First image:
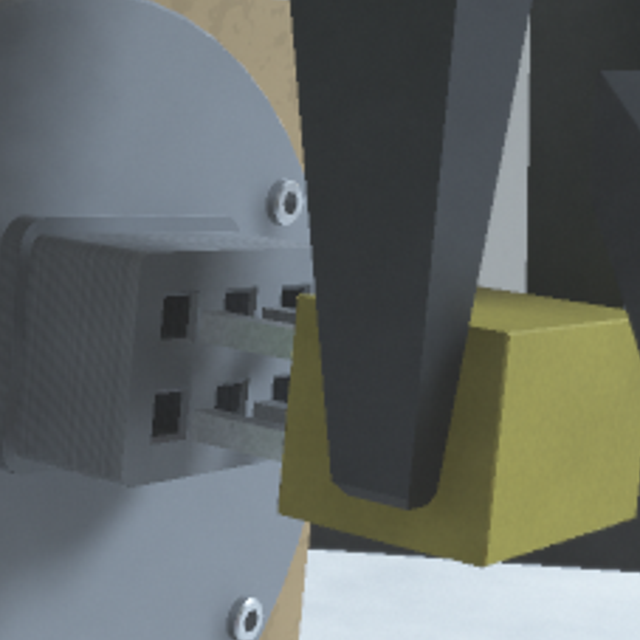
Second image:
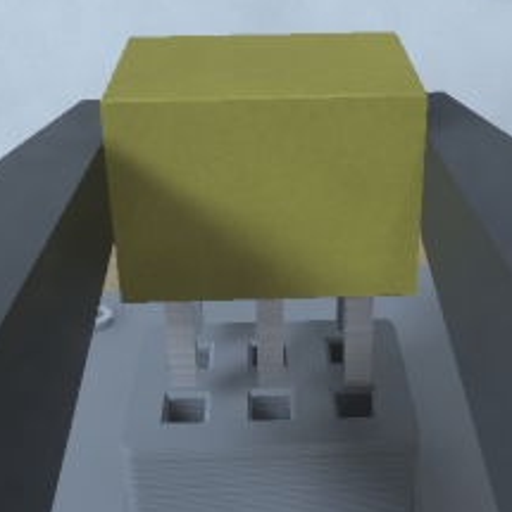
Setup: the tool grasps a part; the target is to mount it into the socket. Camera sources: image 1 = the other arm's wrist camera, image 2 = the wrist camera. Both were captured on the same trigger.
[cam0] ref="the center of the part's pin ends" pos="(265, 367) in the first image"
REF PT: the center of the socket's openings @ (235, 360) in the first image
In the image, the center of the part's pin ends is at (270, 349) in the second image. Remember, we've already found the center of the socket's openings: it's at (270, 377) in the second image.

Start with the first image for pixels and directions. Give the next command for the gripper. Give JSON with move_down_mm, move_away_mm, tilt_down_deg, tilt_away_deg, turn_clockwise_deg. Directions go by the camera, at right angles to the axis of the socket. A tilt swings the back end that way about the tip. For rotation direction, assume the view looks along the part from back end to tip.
{"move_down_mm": -0.2, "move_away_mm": 0.1, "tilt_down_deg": 0, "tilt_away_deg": 0, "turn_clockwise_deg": 0}

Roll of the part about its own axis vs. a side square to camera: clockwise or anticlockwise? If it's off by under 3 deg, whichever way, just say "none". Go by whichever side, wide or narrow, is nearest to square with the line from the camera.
anticlockwise

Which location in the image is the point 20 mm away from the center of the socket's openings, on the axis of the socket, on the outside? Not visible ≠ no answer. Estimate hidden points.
(364, 386)

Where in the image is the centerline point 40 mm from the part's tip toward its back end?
(544, 426)

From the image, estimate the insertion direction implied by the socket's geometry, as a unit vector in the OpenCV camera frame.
[-0.82, -0.12, 0.56]

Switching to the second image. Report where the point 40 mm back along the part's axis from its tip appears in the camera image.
(264, 93)

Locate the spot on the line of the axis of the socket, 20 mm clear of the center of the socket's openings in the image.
(267, 261)

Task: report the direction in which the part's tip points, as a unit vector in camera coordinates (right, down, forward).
[0.01, 0.91, 0.42]

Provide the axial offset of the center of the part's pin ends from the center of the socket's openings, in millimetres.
5 mm

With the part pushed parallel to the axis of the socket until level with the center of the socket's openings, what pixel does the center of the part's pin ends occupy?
(271, 376)

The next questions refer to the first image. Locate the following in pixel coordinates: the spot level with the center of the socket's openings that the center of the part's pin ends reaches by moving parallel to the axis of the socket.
(234, 361)
